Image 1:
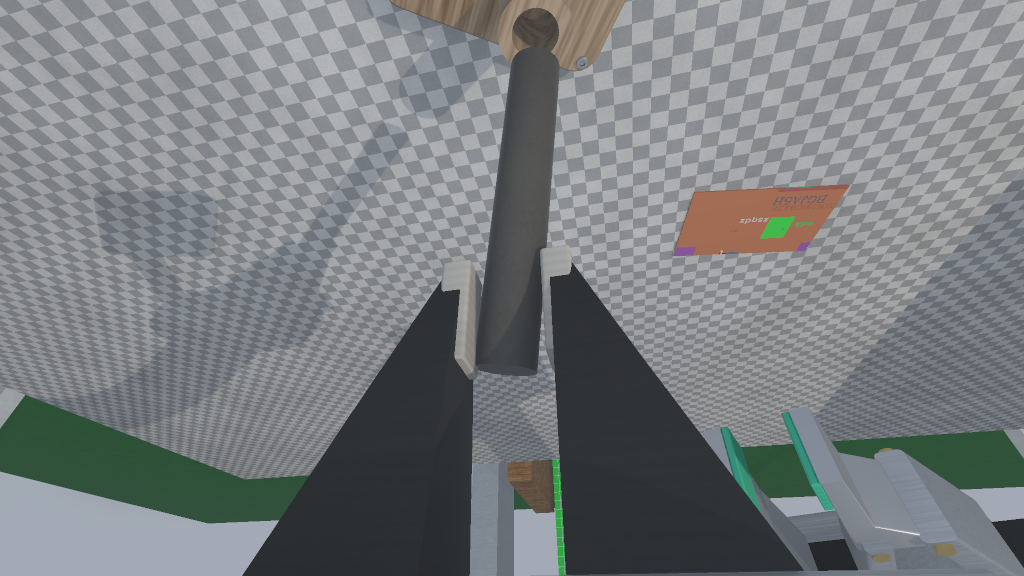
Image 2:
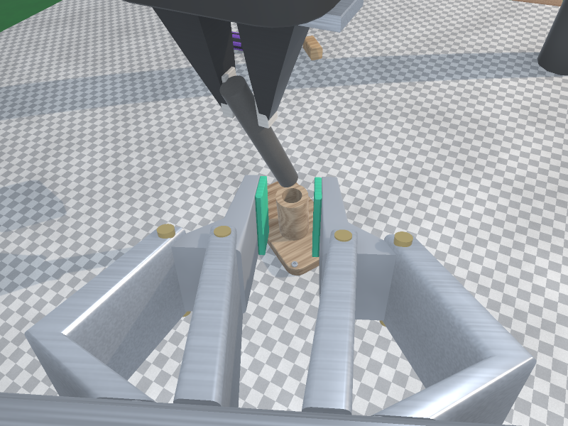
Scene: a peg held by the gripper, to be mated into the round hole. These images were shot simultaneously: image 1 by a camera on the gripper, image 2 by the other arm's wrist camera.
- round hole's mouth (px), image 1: (535, 34)
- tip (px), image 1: (535, 68)
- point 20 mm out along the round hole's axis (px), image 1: (537, 63)
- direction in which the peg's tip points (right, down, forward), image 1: [0.10, -0.93, 0.35]
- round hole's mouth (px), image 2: (291, 195)
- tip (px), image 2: (288, 178)
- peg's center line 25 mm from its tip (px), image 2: (275, 157)
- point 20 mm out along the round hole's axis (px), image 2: (290, 176)
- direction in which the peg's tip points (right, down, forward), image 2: [0.33, 0.46, 0.82]
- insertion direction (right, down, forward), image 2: [0.06, 0.64, 0.77]
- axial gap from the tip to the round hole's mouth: 19 mm
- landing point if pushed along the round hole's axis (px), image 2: (289, 196)
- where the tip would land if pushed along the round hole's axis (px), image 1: (533, 40)
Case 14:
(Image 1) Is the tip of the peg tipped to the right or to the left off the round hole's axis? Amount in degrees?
8 degrees right
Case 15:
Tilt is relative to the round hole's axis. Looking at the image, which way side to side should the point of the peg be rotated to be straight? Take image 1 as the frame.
Left
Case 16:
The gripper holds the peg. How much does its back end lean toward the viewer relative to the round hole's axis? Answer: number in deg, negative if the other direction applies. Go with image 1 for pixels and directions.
-17
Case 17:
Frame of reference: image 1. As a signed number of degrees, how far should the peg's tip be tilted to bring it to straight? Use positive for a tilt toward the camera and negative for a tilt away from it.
-17°
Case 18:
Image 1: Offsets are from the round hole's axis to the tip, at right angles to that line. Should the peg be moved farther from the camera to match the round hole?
No
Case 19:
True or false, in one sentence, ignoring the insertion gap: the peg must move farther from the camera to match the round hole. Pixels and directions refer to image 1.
False, it must not move farther from the camera.
